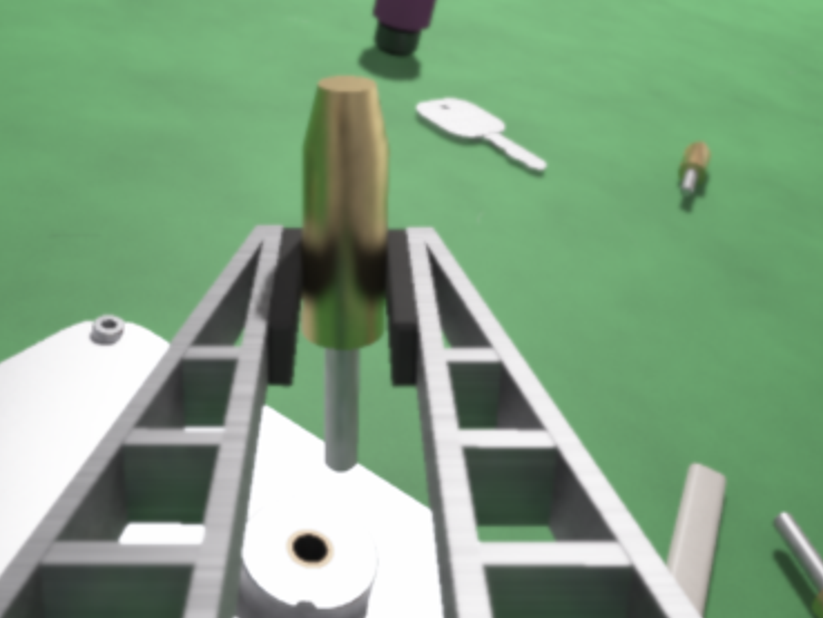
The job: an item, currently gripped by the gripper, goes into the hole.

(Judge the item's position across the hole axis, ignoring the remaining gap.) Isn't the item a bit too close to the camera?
No

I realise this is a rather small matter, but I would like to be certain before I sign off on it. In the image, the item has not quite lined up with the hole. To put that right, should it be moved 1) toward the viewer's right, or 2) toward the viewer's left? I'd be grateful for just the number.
2

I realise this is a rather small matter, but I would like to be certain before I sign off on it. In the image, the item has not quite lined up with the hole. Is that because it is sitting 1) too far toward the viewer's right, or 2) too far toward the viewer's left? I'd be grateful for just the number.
1

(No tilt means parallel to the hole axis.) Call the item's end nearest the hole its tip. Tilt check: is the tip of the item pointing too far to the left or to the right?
right

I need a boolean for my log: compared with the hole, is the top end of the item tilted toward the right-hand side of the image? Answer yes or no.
no

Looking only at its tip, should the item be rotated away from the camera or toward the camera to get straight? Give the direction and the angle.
Away from the camera, 4°

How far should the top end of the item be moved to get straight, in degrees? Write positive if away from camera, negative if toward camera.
-4°
